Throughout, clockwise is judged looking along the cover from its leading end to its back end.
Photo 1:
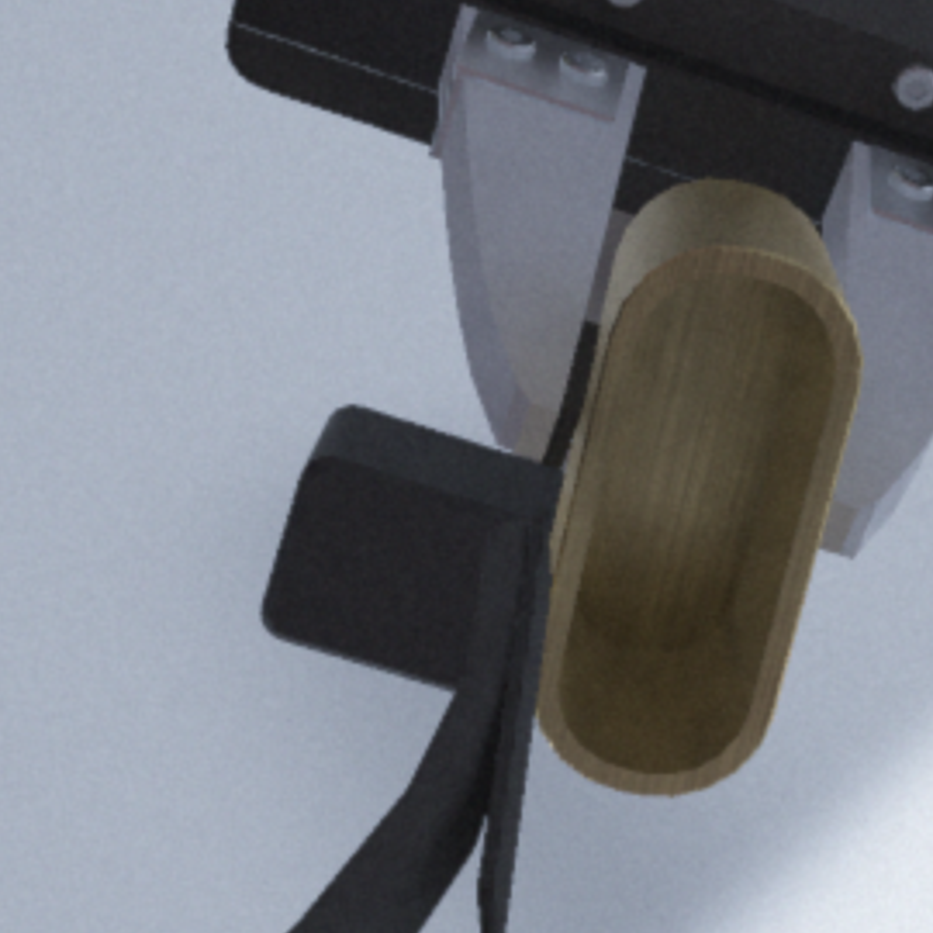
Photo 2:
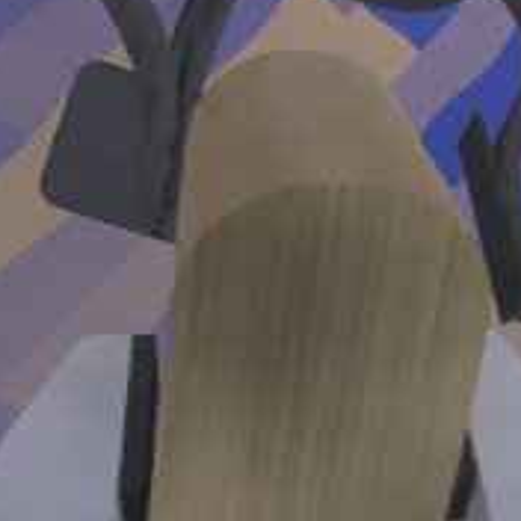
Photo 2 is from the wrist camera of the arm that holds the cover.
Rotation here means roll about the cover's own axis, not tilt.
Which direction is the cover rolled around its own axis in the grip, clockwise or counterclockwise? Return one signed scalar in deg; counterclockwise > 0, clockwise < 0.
+6
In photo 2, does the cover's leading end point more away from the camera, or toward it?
away
